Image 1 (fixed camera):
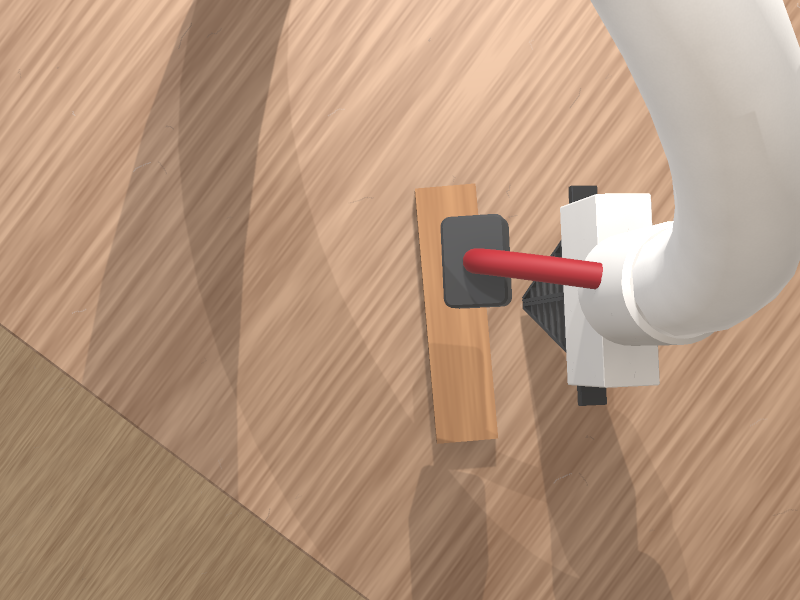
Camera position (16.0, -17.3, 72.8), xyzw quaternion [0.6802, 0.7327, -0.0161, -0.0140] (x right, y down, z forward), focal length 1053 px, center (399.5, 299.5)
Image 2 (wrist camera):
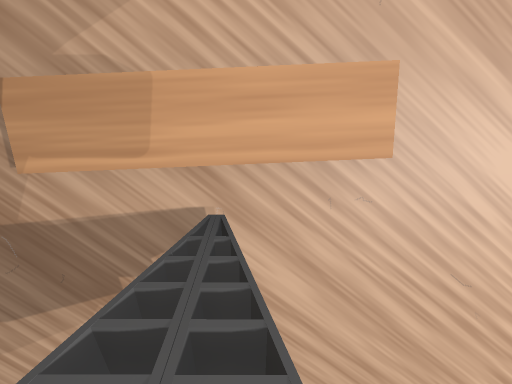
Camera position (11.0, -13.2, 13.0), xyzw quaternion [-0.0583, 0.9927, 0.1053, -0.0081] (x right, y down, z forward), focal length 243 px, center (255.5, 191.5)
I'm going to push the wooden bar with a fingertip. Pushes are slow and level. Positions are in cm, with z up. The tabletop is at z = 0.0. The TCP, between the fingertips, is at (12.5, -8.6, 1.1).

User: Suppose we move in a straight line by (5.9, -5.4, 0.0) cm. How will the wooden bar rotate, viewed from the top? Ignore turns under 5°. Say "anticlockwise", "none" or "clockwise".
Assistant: clockwise

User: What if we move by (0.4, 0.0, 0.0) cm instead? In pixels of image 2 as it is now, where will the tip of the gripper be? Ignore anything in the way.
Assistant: (209, 224)
